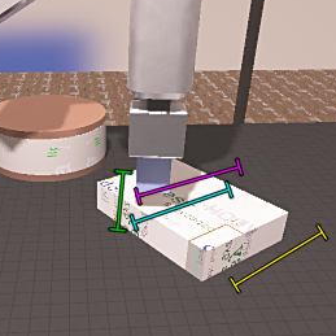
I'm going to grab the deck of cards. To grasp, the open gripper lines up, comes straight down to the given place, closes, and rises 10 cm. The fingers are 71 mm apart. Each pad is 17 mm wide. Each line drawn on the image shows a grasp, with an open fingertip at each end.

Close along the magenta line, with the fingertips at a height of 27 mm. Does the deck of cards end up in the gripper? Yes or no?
No
